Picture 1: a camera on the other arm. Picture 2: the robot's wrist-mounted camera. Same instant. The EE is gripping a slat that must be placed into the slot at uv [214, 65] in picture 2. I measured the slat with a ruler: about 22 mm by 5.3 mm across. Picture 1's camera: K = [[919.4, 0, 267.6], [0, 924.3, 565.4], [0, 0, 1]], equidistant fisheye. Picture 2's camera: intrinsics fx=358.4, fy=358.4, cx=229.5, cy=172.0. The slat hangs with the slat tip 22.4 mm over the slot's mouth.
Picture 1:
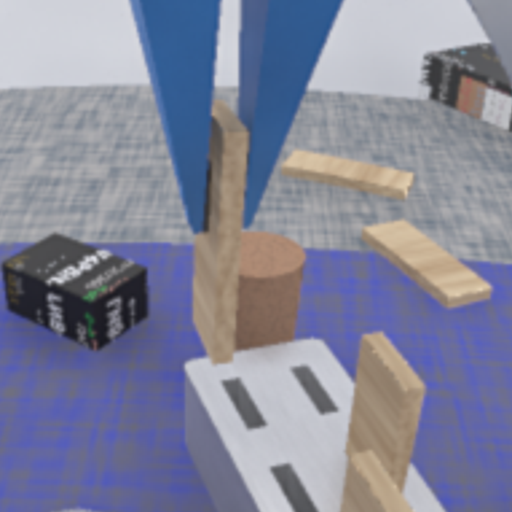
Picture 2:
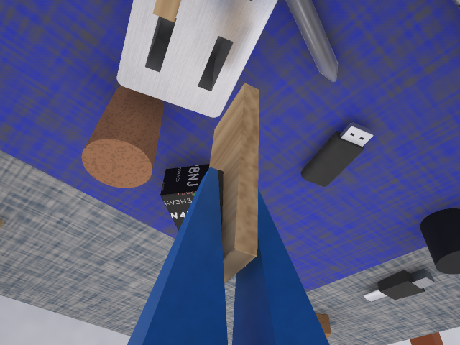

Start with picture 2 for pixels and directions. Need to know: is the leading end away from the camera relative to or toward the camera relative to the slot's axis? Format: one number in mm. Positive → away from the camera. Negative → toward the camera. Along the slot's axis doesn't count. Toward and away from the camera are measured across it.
3.4

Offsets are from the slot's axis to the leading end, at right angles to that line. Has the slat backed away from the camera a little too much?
Yes

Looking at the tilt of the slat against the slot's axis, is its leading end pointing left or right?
right

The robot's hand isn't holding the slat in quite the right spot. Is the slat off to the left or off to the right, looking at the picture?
It's off to the right.

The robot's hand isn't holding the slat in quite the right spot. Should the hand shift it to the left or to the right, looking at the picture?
It should shift it to the left.

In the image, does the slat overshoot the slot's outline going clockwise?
Yes.

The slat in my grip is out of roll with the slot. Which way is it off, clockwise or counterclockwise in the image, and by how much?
Clockwise, by 5°.

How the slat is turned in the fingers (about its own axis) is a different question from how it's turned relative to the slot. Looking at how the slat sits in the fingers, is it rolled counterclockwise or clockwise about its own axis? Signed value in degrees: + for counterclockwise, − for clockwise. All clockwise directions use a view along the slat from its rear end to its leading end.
0
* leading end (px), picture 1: [212, 340]
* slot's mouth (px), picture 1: [243, 402]
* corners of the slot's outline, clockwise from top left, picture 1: [219, 381], [239, 377], [268, 425], [247, 430]
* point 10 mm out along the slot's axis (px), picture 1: [244, 373]
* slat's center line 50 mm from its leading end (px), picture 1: [221, 158]
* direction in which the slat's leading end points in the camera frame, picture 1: [-0.08, 0.68, 0.73]
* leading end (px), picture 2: [235, 110]
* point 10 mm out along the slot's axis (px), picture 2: [212, 79]
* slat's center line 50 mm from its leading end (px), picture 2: [225, 233]
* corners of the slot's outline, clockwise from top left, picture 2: [218, 35], [233, 42], [211, 91], [197, 86]
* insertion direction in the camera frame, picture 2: [0.03, -0.72, 0.69]
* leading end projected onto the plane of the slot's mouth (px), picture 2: [236, 75]
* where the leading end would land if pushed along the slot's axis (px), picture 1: [210, 408]
